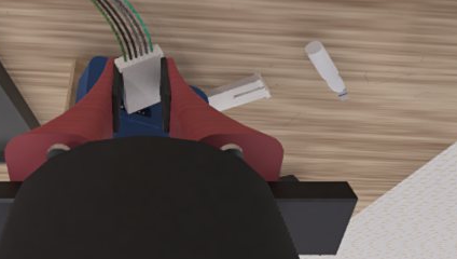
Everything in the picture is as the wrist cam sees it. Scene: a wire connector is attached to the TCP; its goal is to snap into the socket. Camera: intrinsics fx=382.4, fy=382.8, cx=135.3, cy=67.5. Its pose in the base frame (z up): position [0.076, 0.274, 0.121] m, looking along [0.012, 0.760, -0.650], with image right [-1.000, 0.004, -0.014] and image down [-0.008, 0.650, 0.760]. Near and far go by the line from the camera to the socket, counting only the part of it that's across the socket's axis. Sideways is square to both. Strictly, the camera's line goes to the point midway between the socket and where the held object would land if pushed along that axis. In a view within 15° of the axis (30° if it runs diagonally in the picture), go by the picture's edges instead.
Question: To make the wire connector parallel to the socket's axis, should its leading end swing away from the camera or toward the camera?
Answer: toward

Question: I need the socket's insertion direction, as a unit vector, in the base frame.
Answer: [0.45, 0.89, 0.00]

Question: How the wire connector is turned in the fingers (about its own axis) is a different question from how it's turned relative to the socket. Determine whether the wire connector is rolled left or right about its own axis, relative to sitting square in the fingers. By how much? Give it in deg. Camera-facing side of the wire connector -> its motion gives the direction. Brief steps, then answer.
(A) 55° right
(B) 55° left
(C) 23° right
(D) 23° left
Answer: Across its leading end, its midline runs from (126, 110) to (159, 96)
Square in the fingers, that would run from (124, 104) to (161, 102)
So it's rolled about 23° right
Final answer: C

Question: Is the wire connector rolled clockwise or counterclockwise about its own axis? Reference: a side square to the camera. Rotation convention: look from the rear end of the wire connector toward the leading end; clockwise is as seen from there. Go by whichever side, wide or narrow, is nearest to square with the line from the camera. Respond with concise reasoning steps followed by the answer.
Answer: Across its leading end, its midline runs from (126, 110) to (159, 96)
Square to the camera, that would run from (124, 105) to (161, 101)
So it's rolled about 20° counterclockwise
Final answer: counterclockwise

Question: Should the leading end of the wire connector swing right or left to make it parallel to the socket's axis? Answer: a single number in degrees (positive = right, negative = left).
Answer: -24

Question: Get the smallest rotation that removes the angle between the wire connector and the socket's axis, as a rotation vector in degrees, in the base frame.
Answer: [1, -1, -30]

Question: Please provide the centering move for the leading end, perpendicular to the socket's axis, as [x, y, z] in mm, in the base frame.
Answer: [1.9, -0.9, 0.6]

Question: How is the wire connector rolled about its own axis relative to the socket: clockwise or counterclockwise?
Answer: counterclockwise

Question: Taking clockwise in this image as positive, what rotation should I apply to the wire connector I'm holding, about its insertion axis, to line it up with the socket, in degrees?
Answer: +25°

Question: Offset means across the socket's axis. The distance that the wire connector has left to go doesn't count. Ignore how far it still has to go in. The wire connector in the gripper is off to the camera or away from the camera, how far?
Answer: Away from the camera, 1.6 mm.

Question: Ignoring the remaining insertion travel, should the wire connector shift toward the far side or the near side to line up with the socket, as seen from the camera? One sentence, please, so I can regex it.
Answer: It should shift toward the near side.
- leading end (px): (143, 103)
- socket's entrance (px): (134, 108)
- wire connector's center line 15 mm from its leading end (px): (141, 81)
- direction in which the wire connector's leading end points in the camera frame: [0.07, 0.63, 0.77]
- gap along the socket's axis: 3.8 mm
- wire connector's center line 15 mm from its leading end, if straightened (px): (161, 83)
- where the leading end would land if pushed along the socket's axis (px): (139, 108)
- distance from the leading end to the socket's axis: 2.2 mm
